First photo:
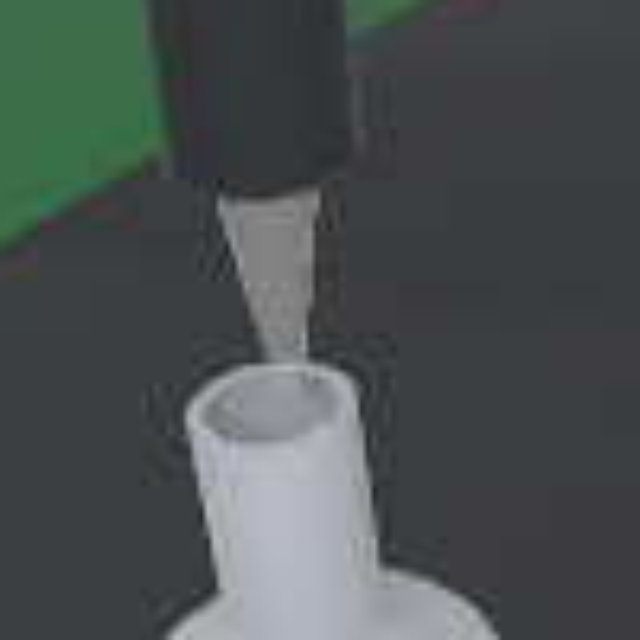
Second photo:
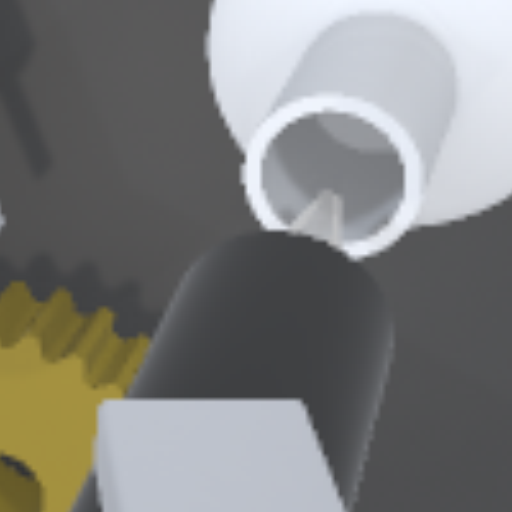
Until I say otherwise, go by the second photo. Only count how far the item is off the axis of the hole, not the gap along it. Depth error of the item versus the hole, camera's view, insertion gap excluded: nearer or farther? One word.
farther

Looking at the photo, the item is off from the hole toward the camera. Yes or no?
No

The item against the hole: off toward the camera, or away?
away

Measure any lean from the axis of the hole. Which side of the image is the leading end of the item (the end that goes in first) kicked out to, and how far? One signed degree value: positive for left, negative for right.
2.3°
